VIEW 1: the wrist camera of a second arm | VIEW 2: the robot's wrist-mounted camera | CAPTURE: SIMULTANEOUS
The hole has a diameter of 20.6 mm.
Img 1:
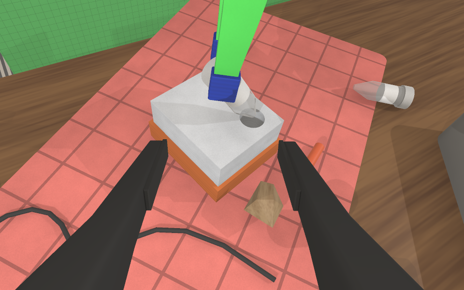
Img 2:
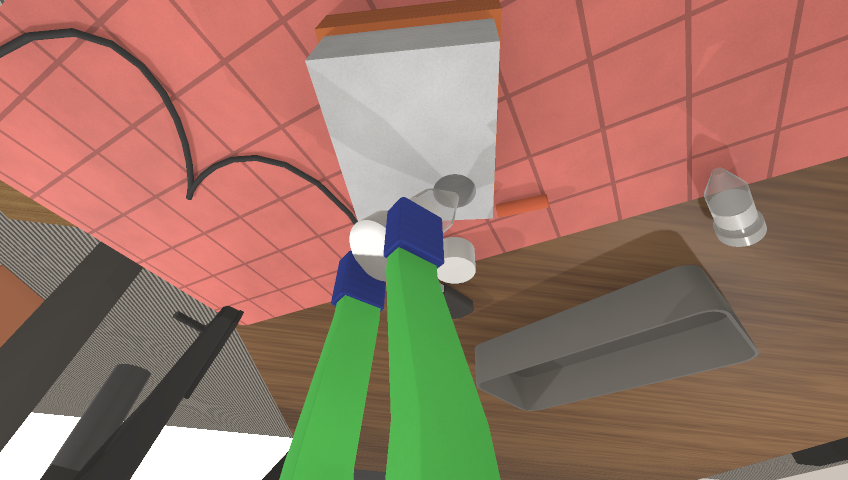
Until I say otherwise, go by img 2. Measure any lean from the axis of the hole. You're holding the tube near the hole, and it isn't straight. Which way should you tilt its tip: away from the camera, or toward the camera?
toward
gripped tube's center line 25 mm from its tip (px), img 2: (426, 216)
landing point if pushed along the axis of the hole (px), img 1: (252, 117)
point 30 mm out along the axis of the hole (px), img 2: (454, 236)
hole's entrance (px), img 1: (252, 117)
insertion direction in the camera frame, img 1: [-0.10, 0.56, 0.82]
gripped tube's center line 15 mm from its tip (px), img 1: (245, 105)
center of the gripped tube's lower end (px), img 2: (454, 197)
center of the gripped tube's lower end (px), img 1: (252, 114)
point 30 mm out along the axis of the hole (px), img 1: (258, 91)
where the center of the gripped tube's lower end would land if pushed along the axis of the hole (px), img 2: (454, 192)
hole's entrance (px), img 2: (454, 191)
